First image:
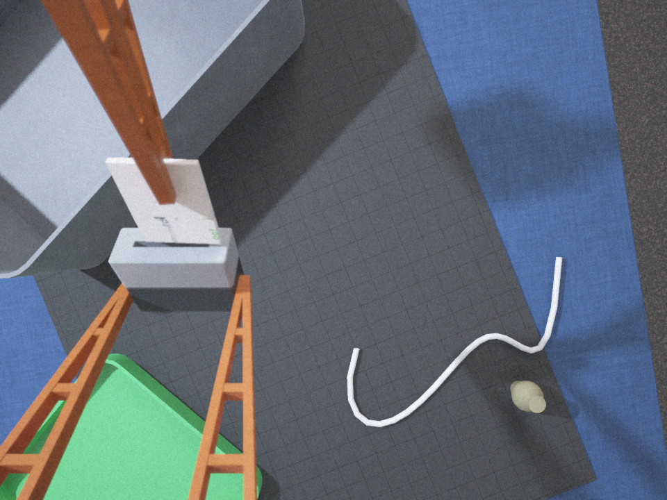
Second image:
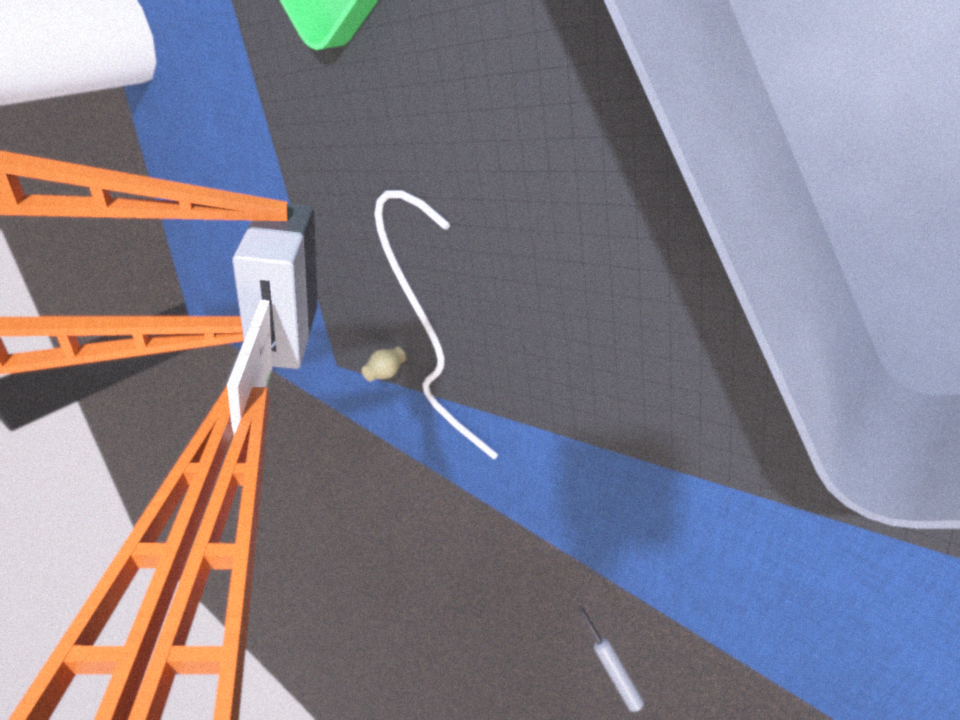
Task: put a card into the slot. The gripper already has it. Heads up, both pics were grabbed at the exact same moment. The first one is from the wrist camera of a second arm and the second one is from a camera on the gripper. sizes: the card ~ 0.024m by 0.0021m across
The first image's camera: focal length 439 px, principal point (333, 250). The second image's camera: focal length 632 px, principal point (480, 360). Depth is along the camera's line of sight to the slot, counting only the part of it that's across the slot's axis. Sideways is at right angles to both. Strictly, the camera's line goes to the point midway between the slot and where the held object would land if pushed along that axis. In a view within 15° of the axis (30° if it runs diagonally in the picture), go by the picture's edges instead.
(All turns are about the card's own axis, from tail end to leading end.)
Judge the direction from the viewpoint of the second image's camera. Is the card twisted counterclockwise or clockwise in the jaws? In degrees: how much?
8° clockwise
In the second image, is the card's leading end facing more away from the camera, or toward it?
away
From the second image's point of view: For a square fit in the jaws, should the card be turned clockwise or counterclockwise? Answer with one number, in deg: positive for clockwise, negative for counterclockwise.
-8
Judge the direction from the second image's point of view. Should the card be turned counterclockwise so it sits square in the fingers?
yes
